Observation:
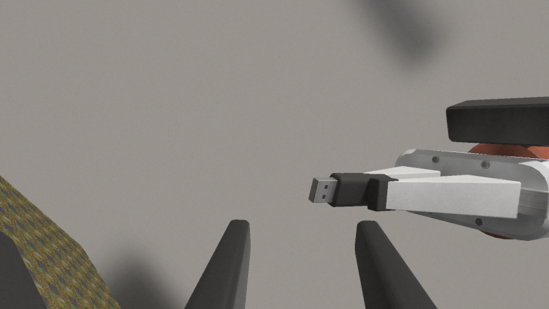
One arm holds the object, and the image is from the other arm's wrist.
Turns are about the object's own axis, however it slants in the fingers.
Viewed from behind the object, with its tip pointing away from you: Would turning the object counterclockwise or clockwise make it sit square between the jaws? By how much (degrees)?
14° clockwise
